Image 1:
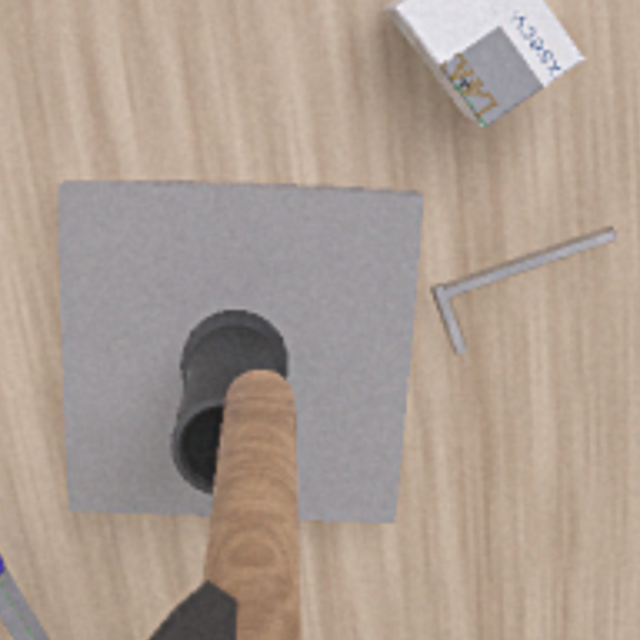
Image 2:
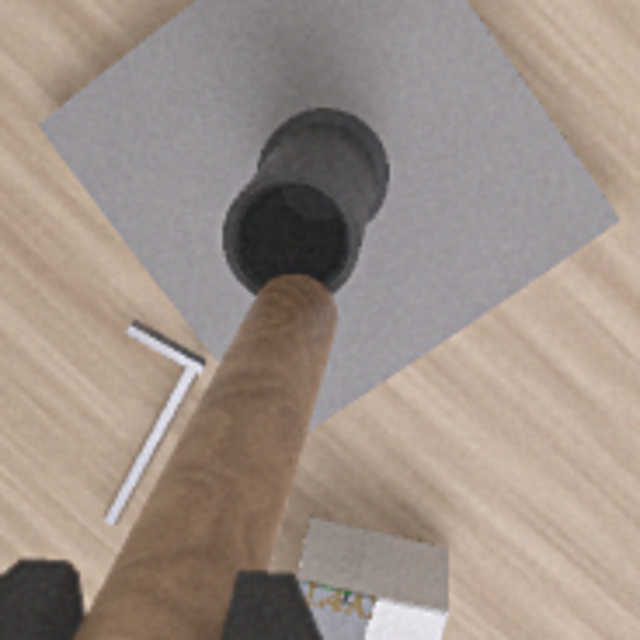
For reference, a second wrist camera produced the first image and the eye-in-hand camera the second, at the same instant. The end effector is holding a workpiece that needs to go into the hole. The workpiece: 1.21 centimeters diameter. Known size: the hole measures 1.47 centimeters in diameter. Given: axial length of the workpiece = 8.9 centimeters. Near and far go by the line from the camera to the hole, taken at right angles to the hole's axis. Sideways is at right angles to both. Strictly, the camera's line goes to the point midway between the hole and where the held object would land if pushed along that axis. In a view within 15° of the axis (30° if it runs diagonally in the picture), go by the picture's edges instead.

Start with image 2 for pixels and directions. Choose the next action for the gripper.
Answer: Shift the workpiece 5 mm to the left and 10 mm toward the viewer. Then slide it straight in.
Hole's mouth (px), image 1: x=224, y=448
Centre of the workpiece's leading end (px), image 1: x=260, y=402
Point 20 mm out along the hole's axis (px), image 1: x=218, y=497
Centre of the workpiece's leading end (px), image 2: x=294, y=316
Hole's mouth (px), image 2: x=290, y=240
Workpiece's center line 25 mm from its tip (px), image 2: x=268, y=380
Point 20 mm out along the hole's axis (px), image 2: x=270, y=282
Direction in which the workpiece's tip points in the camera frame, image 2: [0.01, -0.18, 0.98]
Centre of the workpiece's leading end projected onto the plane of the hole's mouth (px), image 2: x=295, y=316
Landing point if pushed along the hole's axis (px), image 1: x=260, y=402
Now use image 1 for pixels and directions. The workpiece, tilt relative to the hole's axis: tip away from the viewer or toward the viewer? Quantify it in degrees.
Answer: 0.5° toward
